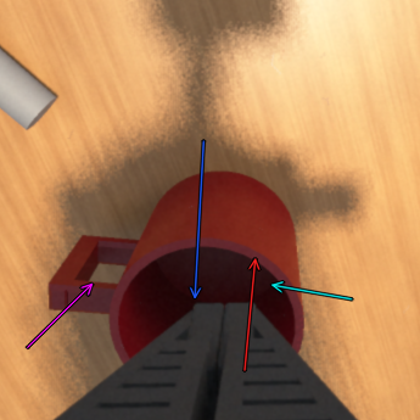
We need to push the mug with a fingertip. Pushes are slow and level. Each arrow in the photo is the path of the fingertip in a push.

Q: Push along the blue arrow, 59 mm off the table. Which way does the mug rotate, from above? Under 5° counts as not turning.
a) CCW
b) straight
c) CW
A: b
